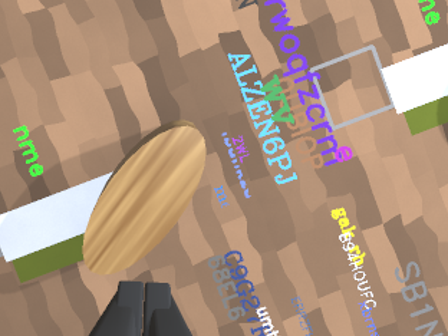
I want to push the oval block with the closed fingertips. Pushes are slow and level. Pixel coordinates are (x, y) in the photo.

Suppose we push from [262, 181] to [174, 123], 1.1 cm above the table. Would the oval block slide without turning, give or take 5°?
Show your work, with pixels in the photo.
In the photo, it goes mostly left.
The center of mass is at [144, 193].
The push's line passes above the center of mass.
Pushing left, above the center of mass, turns it counterclockwise.
Answer: No.
